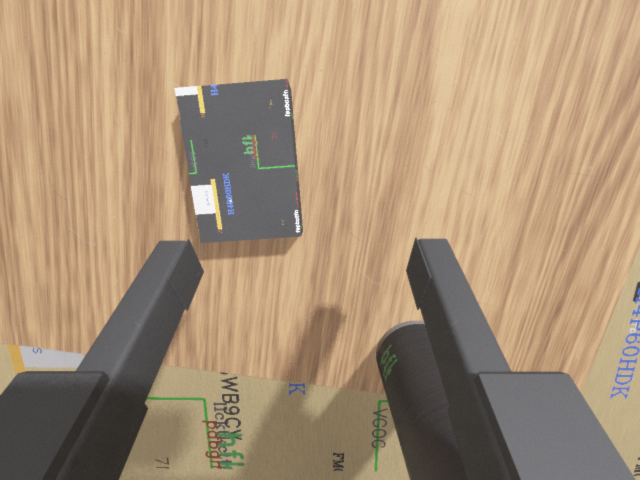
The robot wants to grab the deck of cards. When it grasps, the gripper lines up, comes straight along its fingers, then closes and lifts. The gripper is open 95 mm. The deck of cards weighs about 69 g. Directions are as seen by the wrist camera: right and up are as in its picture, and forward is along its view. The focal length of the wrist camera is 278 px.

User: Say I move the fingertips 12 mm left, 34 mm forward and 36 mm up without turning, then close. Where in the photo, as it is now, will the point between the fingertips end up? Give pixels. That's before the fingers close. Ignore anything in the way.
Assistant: [286, 188]

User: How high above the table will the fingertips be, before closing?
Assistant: 17 mm

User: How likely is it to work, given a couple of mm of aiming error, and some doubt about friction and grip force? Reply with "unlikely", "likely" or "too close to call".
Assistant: unlikely
